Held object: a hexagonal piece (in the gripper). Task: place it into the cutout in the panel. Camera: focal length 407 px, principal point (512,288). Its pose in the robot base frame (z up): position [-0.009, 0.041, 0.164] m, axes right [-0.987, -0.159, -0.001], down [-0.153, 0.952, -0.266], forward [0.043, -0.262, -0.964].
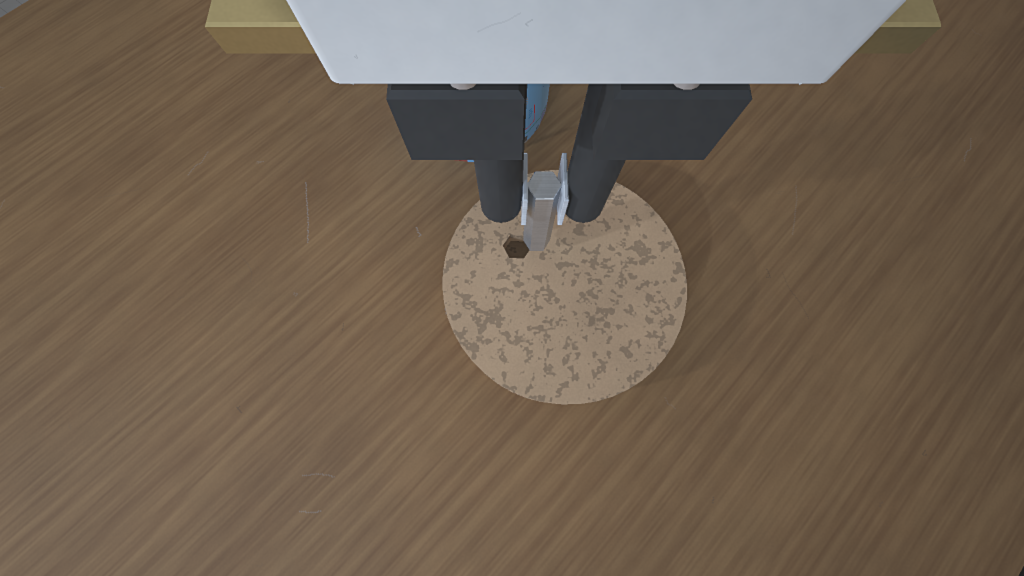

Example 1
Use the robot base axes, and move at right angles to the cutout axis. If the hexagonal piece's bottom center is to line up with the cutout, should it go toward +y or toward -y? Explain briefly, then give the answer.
Move to the right ≈ -7.6 mm, along [-1.00, -0.06, 0.00]
Move further from the camera ≈ -0.9 mm, along [0.06, -1.00, 0.00]
y: -7.6 × -0.06 + -0.9 × -1.0 = 1.4 mm
Answer: +y
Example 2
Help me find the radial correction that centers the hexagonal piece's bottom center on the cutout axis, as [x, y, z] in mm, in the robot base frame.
[7.5, 1.4, 0.0]
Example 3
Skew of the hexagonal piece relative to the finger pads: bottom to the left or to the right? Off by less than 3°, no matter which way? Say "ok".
ok
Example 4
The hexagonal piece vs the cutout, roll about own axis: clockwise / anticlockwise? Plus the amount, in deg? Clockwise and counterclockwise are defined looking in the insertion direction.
Anticlockwise, 3°
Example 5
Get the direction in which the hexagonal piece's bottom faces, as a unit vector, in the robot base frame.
[0.00, 0.00, -1.00]
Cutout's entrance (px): (517,246)
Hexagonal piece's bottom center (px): (536,240)
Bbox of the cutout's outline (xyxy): [503, 234, 530, 258]
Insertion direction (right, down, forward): [0.00, 0.27, 0.96]
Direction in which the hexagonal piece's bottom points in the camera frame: [0.01, 0.26, 0.96]
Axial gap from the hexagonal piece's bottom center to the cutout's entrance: 6.3 mm
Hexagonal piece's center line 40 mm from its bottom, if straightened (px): (544,189)
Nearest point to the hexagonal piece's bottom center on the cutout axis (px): (517,240)
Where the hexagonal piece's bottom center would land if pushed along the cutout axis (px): (535,245)
